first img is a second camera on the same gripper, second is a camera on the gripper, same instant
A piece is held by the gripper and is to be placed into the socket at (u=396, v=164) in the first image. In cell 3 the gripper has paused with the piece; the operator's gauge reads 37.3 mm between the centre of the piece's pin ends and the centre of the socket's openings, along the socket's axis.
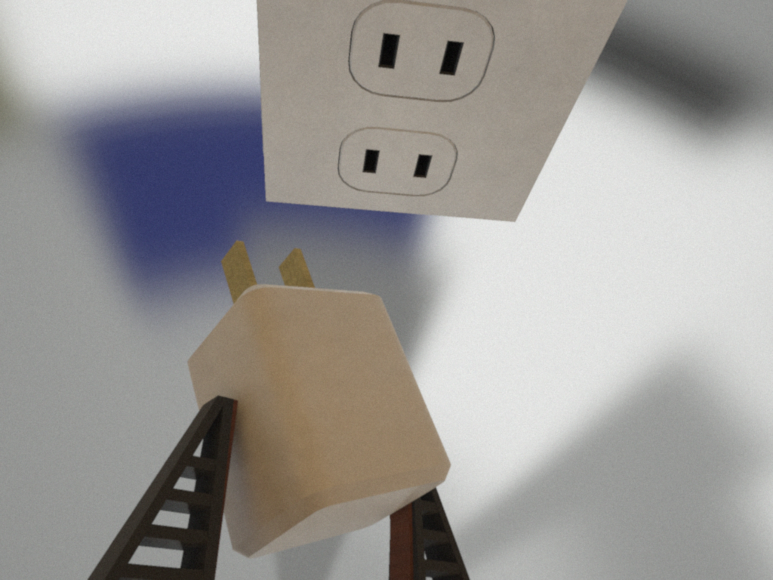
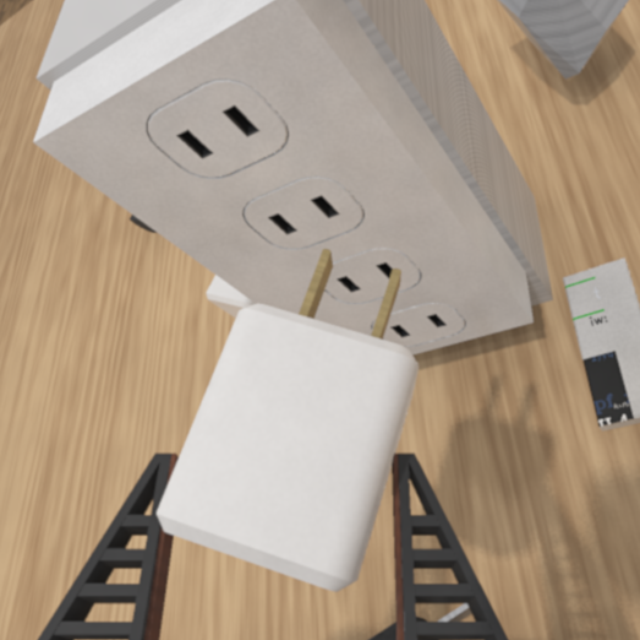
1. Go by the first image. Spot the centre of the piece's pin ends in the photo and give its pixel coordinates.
(261, 253)

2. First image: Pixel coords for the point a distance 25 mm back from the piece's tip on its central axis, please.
(299, 368)

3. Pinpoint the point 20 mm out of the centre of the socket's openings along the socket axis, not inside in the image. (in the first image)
(397, 229)

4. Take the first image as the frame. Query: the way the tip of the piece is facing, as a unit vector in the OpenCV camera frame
[-0.35, -0.82, 0.44]

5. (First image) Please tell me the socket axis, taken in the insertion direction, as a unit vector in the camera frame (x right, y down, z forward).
[0.00, -0.85, 0.52]

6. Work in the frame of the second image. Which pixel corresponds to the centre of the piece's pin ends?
(362, 265)

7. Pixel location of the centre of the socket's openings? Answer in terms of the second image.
(217, 133)

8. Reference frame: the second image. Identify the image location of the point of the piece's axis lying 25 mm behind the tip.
(316, 397)

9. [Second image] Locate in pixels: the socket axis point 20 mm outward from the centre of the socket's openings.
(207, 206)

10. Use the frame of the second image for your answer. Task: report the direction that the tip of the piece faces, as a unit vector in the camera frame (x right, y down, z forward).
[0.31, -0.89, 0.33]

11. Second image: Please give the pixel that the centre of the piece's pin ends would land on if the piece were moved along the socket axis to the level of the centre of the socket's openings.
(361, 117)

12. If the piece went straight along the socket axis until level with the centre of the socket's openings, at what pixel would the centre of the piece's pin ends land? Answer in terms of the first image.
(278, 115)

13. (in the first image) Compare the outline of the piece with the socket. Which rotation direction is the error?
Clockwise

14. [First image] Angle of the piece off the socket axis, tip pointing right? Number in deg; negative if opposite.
-21

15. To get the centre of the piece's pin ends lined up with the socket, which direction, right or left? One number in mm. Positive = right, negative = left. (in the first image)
28

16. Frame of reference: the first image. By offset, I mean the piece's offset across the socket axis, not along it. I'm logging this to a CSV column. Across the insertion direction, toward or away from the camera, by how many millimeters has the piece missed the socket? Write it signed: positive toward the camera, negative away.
13

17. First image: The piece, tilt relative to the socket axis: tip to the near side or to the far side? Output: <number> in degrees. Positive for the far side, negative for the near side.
-1

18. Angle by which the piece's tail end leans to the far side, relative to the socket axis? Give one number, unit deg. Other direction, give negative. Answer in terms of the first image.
1

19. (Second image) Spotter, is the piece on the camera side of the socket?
Yes

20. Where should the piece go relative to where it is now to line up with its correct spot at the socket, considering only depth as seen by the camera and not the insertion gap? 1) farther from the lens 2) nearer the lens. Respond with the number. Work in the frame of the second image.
1
